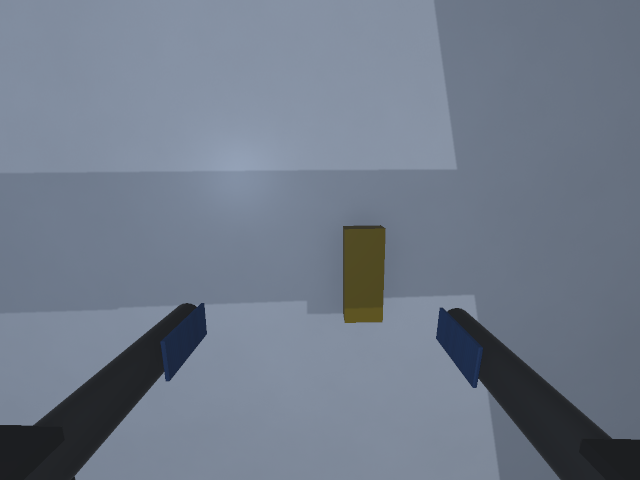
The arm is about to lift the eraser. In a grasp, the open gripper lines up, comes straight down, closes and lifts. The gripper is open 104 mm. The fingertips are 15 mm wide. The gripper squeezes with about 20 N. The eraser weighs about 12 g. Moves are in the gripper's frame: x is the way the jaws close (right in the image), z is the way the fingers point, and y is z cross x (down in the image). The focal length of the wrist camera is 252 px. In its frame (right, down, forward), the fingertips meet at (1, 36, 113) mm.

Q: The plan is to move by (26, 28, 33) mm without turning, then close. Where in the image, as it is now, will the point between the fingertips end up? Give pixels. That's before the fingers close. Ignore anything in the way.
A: (364, 335)

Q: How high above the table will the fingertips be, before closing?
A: 11 mm

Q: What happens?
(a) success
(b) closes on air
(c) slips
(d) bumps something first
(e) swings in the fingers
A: b
